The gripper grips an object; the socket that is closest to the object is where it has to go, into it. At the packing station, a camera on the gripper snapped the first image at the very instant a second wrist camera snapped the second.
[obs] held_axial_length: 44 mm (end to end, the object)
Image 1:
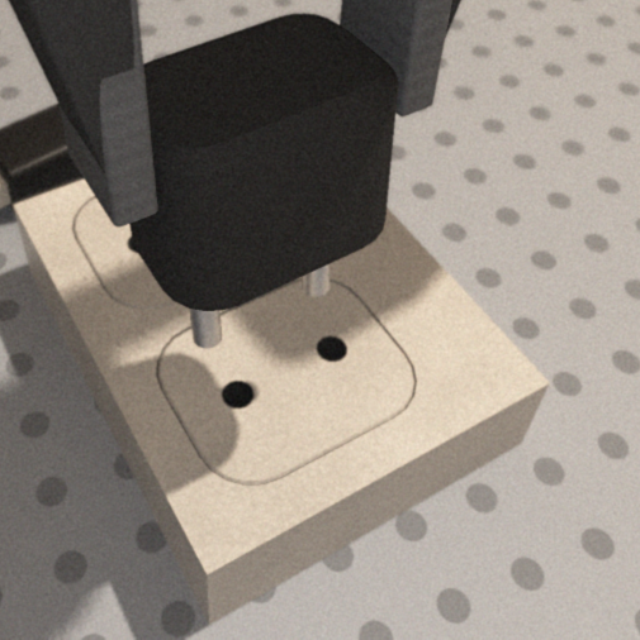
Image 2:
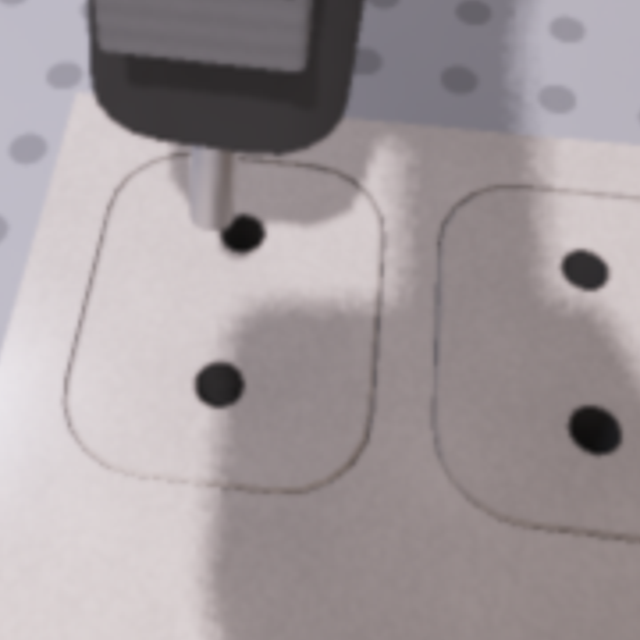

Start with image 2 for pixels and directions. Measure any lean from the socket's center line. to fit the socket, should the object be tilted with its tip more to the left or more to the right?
right
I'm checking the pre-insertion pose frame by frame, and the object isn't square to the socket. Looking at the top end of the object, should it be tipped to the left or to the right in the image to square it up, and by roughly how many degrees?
To the left, about 4°
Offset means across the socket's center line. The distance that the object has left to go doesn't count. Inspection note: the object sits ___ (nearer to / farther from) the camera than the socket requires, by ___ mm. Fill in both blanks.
Farther from, 6 mm
